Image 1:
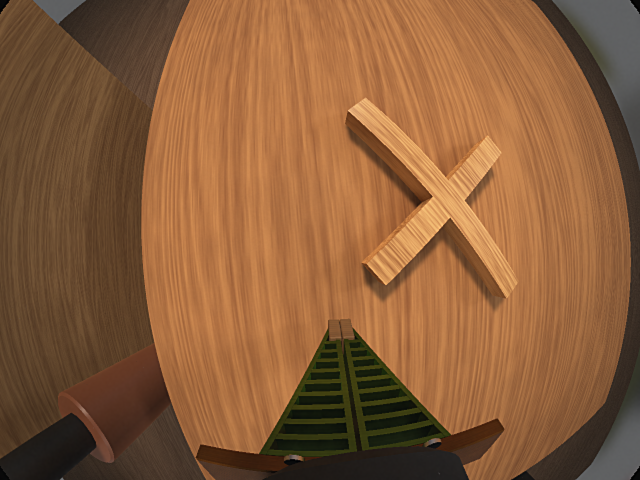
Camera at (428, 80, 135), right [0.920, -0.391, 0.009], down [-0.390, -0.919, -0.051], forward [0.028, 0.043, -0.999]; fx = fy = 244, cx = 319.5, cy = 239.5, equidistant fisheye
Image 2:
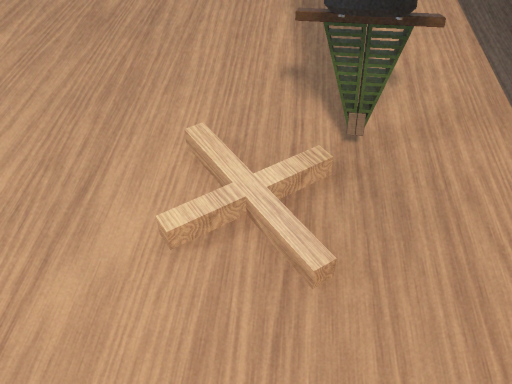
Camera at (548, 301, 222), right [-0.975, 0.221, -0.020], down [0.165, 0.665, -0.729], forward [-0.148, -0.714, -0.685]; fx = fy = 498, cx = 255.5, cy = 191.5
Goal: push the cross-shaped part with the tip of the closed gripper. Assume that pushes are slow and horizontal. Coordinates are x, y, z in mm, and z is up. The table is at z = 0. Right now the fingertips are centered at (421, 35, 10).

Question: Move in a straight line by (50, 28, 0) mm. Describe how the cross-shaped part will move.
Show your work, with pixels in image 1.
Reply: The push goes from (338, 334) to (405, 248).
In image 1, it goes mostly up.
The center of mass is at (442, 201).
The push's line passes through the center of mass.
Pushing up, through the center of mass, slides it with almost no turn.
Answer: It slides along with almost no turn.
